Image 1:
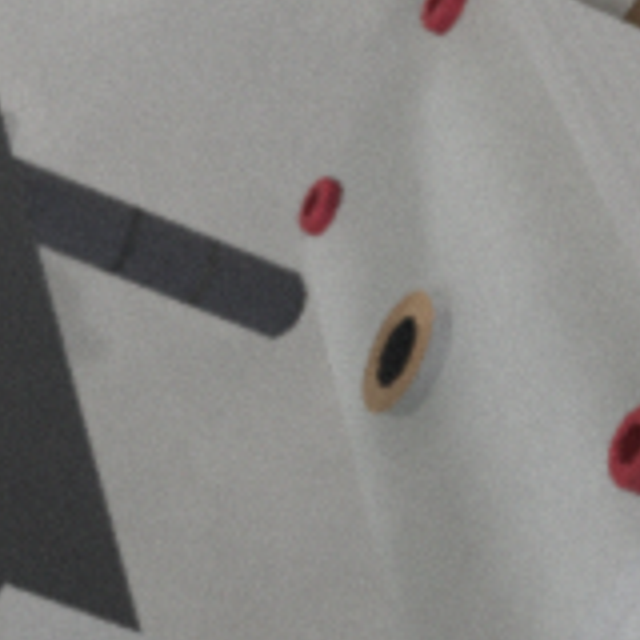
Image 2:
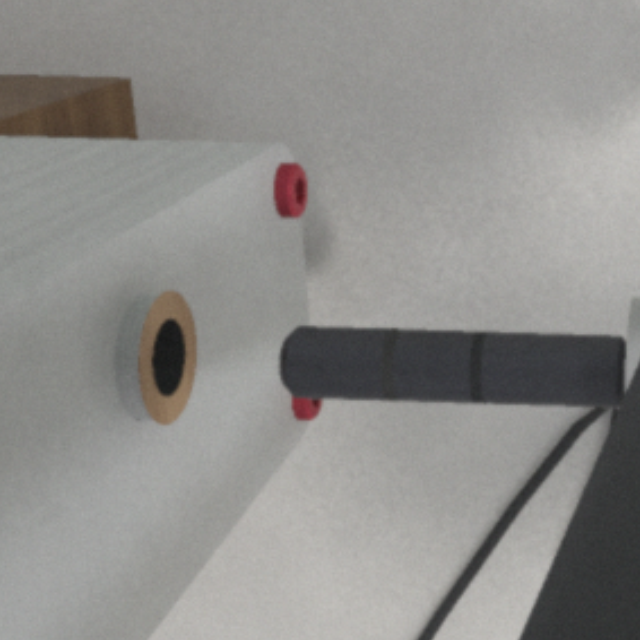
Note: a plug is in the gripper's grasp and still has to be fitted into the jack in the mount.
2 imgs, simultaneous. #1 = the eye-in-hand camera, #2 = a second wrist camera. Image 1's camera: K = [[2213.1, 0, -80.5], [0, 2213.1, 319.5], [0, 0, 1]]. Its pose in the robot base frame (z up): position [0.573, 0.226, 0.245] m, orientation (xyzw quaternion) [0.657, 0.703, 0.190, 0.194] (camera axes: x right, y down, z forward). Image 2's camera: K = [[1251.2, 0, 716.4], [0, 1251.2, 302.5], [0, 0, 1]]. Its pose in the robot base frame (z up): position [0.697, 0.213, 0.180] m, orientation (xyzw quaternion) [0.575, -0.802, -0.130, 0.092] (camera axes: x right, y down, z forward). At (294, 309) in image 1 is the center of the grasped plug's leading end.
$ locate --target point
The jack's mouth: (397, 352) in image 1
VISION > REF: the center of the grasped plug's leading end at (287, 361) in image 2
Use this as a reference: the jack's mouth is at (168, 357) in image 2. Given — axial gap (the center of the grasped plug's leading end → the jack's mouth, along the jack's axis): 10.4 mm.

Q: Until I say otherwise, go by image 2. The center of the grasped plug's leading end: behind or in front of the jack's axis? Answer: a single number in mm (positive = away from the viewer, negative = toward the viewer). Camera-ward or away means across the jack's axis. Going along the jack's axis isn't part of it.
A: 0.0
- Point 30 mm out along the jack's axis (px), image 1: (92, 229)
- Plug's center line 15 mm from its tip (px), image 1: (141, 247)
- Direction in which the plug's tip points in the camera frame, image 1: [0.91, 0.36, 0.20]
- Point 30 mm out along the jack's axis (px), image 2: (512, 366)
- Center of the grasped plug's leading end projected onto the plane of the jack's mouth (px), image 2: (168, 358)
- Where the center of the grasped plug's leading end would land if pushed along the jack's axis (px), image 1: (397, 351)
